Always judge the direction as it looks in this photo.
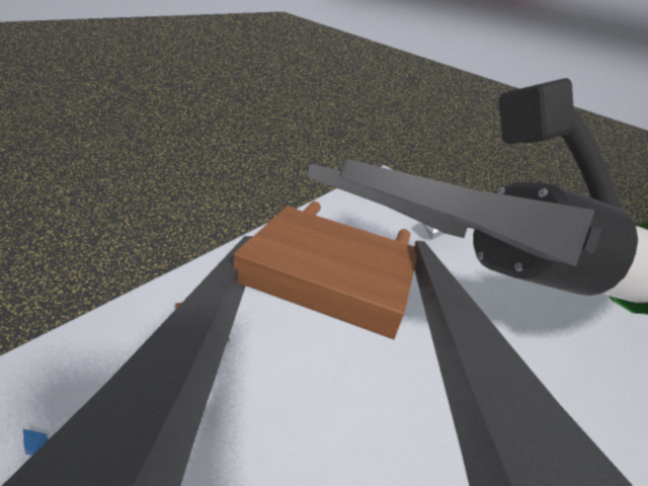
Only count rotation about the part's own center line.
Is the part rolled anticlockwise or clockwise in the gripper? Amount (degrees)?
11 degrees clockwise

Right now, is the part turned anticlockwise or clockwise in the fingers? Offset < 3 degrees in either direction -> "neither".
Clockwise
